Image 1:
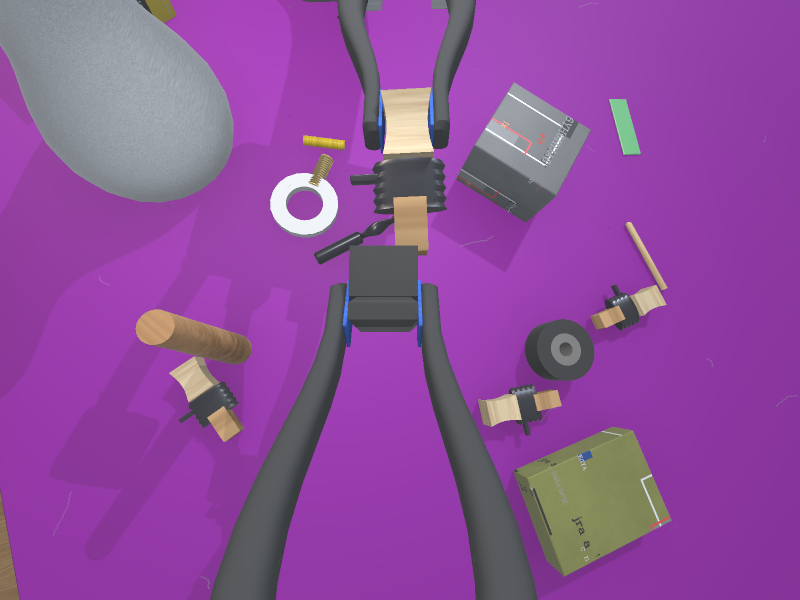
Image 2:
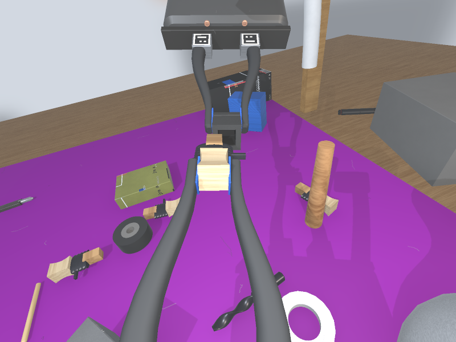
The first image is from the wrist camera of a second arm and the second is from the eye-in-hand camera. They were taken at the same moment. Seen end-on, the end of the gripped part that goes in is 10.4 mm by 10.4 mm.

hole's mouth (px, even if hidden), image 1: x=384, y=255
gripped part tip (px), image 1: x=411, y=253
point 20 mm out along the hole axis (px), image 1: x=385, y=196
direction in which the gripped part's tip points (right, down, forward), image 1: [0.04, 1.00, -0.04]
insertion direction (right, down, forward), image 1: [0.00, 0.98, -0.17]
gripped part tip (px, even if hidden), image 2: x=214, y=140
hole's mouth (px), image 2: x=226, y=138
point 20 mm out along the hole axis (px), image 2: x=227, y=153
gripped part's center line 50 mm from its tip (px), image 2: x=213, y=177
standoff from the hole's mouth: 1.0 mm
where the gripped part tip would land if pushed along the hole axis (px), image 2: x=214, y=140
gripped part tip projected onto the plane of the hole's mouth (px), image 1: x=412, y=256

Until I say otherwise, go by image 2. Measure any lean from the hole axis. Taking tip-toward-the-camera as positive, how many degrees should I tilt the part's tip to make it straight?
8 degrees

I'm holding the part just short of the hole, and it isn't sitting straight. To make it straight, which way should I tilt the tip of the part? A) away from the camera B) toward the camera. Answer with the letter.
B

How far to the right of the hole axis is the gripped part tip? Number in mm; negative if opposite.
-8.6

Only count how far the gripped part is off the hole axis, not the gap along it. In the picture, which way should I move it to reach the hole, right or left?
right

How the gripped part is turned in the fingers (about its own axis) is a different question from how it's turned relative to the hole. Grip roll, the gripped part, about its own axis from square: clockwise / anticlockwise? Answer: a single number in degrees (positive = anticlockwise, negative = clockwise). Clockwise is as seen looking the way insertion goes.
0

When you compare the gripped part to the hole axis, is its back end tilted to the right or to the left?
right

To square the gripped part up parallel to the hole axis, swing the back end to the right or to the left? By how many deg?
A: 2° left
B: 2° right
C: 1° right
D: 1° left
A
